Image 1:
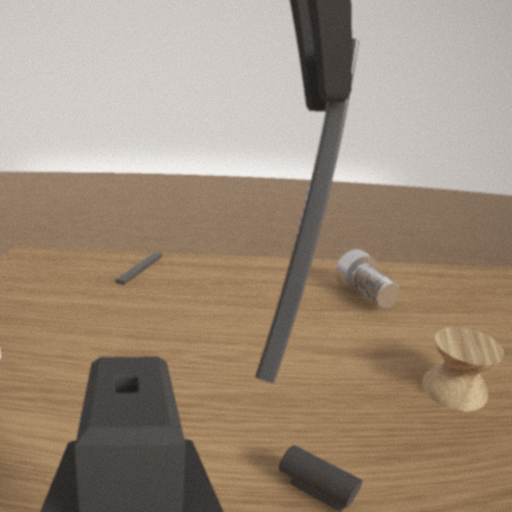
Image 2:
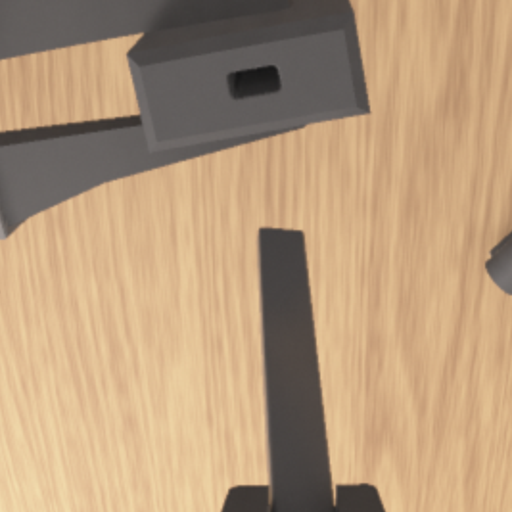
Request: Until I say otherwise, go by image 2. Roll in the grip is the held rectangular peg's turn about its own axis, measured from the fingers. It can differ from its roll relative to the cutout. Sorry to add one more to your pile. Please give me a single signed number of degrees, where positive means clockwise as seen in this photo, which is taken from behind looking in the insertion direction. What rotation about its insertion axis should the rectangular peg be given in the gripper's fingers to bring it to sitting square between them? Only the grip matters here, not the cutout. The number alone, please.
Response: -10

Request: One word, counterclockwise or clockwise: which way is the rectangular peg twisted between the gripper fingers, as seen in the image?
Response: clockwise

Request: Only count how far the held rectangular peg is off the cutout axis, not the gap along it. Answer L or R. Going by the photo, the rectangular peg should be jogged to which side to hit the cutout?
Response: L

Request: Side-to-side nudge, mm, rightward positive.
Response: -6.6 mm

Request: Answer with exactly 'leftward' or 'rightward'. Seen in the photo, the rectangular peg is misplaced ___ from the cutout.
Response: rightward

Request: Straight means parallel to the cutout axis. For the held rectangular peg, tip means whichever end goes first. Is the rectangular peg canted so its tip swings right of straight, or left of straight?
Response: Left

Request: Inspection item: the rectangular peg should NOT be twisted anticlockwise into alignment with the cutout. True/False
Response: False

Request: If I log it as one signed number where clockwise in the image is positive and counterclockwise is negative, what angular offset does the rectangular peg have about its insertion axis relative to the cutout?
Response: 19°

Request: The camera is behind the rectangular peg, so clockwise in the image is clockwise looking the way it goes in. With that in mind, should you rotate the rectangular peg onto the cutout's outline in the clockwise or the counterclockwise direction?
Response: Rotate it in the counterclockwise direction.

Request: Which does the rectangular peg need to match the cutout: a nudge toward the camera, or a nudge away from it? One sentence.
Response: It needs a nudge toward the camera.

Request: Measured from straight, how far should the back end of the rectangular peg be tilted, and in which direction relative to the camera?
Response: 14°, toward the camera

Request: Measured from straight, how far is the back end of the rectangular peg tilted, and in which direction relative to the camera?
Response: 14°, away from the camera
